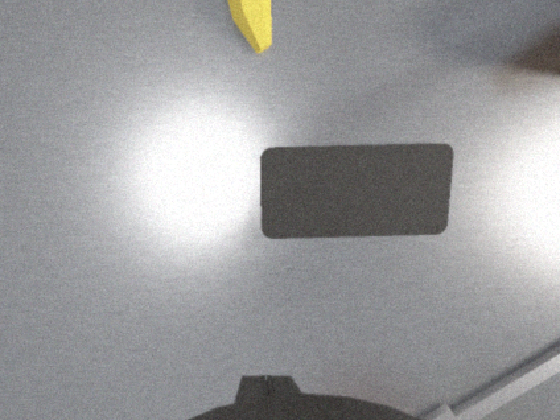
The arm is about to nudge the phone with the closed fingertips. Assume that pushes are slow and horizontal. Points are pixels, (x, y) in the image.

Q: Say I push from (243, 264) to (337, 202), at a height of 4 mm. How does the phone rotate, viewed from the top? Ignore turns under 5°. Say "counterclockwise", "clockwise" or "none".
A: clockwise
